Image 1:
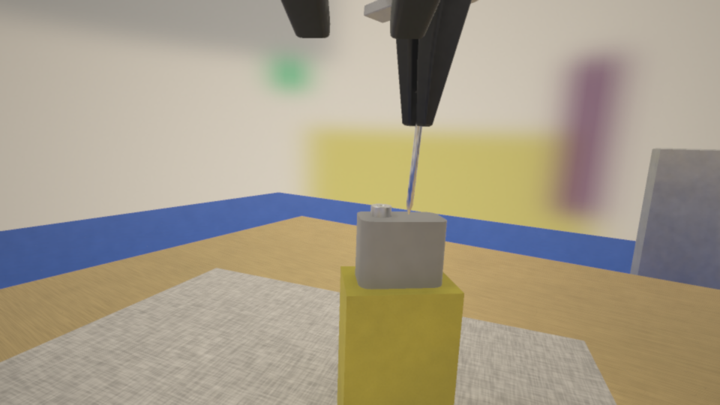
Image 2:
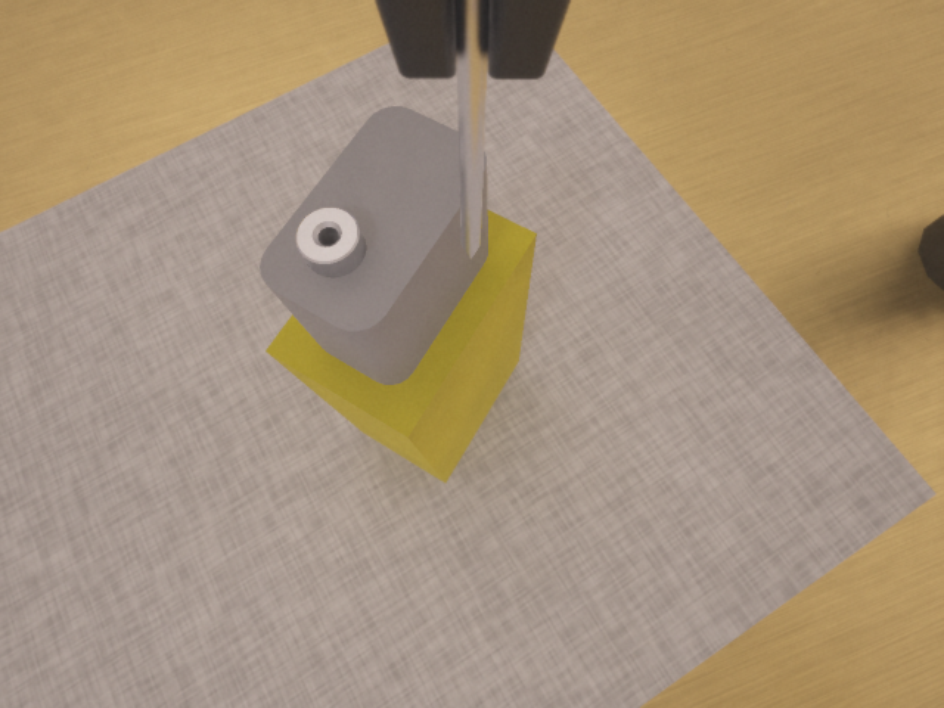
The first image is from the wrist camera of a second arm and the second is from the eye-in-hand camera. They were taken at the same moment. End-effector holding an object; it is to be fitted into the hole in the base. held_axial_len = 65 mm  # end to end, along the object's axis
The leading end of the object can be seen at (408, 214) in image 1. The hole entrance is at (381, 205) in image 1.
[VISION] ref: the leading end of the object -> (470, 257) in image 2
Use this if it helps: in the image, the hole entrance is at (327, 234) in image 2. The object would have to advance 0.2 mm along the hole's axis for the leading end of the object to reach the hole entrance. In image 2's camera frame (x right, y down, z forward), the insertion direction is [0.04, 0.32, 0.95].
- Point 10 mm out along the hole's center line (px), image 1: (382, 189)
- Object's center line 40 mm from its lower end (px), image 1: (417, 140)
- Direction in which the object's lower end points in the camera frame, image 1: [-0.09, 0.98, 0.18]
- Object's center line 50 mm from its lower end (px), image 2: (472, 34)
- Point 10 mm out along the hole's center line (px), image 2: (312, 206)
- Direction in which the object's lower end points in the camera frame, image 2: [-0.01, 0.35, 0.94]
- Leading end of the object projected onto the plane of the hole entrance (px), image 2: (470, 258)
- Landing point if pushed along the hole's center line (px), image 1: (408, 214)
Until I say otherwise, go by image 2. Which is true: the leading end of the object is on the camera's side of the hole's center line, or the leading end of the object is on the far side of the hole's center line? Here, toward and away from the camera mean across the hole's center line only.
Camera's side
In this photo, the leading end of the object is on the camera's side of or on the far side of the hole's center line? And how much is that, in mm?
Camera's side, 14.8 mm
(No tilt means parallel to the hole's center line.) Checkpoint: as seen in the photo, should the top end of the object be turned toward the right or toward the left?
left
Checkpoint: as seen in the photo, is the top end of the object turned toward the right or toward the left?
right
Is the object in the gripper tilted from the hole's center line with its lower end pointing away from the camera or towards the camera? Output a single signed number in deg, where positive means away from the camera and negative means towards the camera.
-1
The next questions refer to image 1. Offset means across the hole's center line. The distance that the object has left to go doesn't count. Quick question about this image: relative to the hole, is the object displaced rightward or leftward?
It's displaced rightward.
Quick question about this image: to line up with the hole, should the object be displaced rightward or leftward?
It should be displaced leftward.
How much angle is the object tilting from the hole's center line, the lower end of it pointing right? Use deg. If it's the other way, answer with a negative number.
-3
